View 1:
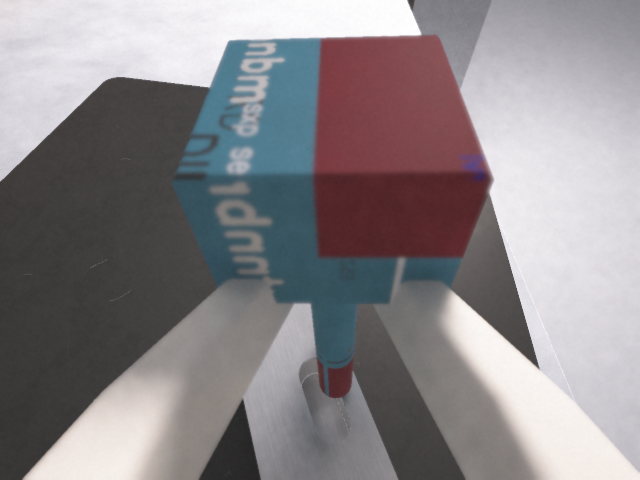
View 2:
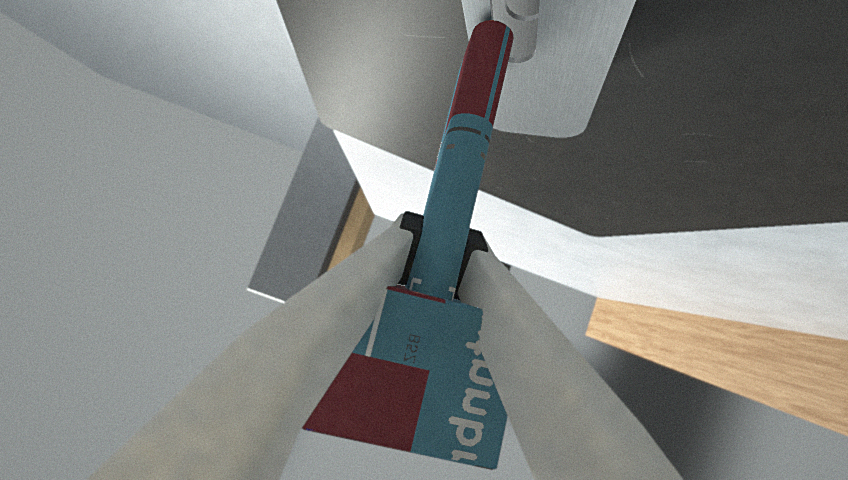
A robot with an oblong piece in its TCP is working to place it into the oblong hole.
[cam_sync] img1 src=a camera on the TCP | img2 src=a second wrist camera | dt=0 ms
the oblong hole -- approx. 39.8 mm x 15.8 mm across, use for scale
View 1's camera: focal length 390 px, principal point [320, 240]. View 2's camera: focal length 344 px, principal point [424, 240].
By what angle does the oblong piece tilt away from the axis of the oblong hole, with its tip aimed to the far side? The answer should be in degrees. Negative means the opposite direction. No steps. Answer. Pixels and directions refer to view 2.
0
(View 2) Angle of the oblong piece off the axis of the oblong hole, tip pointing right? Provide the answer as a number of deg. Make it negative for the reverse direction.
0
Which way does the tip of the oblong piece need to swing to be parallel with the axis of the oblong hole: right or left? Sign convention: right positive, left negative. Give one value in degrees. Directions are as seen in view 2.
0
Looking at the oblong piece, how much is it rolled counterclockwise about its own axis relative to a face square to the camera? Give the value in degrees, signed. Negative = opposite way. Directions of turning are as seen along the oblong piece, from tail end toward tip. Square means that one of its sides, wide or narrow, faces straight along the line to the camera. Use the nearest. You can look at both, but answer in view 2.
-7
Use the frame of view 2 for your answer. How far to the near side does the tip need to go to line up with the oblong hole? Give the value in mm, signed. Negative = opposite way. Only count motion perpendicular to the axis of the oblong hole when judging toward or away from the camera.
18
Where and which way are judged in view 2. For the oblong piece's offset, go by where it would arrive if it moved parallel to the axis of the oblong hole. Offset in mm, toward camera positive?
-18 mm
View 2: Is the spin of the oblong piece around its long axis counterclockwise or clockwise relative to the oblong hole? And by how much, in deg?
clockwise, 21°
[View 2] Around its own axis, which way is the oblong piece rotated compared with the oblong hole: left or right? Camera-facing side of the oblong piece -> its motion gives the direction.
right
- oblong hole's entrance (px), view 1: [323, 397]
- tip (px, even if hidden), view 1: [335, 357]
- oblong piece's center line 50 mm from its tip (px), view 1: [334, 305]
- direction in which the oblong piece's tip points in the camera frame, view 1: [0.04, 0.64, 0.77]
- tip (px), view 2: [484, 54]
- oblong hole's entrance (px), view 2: [514, 24]
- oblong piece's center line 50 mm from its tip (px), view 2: [455, 171]
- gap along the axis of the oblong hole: 0 mm
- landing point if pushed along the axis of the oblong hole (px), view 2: [484, 54]
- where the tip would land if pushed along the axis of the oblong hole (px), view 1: [335, 357]
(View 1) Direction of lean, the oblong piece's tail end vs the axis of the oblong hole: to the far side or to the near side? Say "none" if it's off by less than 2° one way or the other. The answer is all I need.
none
